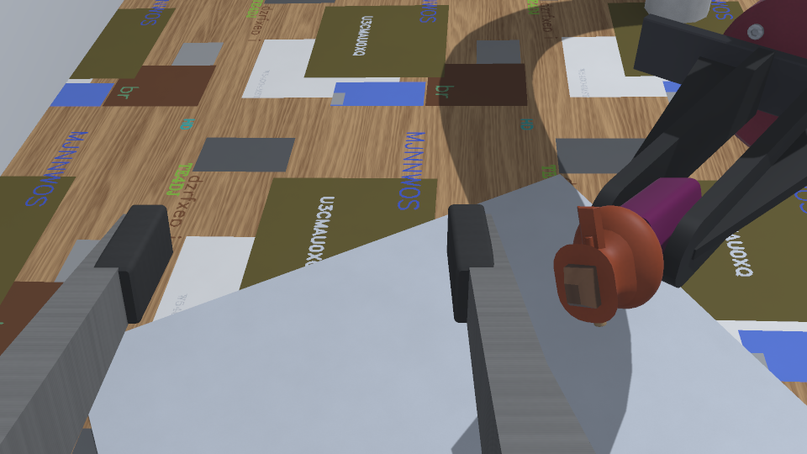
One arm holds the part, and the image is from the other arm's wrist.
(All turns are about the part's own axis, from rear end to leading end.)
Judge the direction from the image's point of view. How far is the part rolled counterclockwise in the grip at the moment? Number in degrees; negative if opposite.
22
